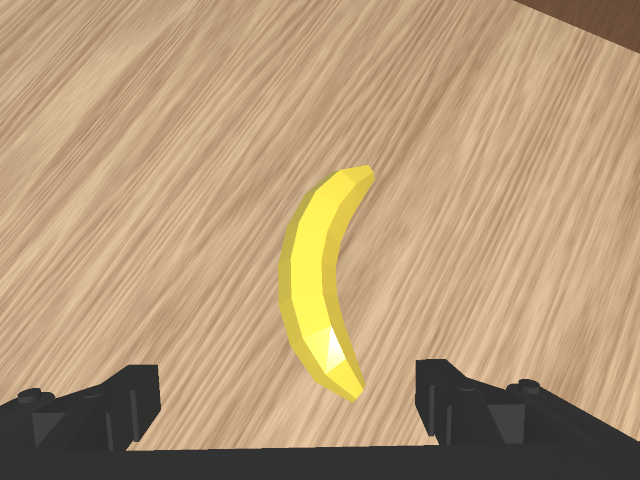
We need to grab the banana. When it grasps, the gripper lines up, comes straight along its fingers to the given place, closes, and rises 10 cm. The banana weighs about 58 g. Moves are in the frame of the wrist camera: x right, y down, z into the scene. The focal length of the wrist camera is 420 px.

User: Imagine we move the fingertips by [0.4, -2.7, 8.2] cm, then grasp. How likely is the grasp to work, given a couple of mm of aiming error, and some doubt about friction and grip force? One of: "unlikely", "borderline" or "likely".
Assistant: borderline

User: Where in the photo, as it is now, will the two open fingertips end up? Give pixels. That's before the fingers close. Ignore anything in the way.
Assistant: [232, 271] and [385, 268]

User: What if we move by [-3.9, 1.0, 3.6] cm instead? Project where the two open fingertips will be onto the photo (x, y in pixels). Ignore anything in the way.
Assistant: [92, 380] and [289, 376]

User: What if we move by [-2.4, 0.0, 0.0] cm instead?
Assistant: [77, 387] and [332, 382]

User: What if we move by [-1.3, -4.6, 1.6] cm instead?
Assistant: [138, 229] and [363, 225]

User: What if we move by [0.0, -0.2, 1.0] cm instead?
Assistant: [172, 368] and [407, 363]

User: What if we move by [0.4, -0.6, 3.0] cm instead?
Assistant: [202, 342] and [407, 338]

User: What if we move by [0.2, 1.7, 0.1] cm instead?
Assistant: [167, 442] and [420, 437]

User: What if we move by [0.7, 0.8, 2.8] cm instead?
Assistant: [208, 382] and [416, 379]
